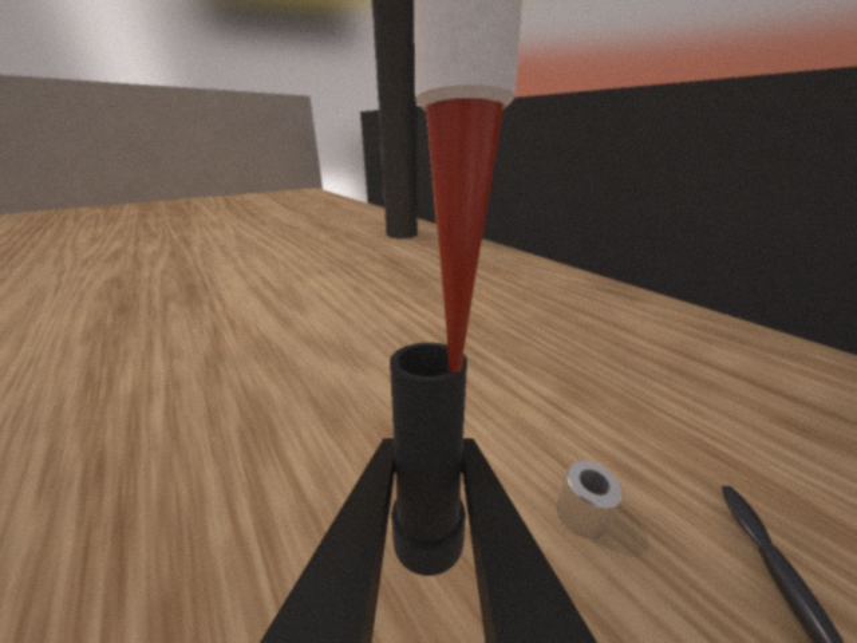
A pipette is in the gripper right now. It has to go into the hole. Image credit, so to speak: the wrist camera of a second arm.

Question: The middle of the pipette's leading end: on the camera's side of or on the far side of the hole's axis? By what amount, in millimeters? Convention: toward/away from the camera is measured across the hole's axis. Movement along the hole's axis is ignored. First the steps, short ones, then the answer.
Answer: Tip at (455, 369), hole at (428, 359)
Gap along the axis ≈ 0.2 mm
Pushed straight in, it lands at (455, 370)
Its miss has a component of 10.4 px towards the camera
Scale that way ≈ 2.77 px/mm
Offset = 10.4 / 2.77 = 3.8 mm
Final answer: 3.8 mm to the camera's side
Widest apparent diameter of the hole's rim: 62 px
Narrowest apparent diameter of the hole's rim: 31 px
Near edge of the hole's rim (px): (426, 376)
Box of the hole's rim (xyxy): [397, 345, 459, 376]
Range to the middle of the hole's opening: 6.2 cm
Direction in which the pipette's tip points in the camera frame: [0.00, 0.93, 0.37]
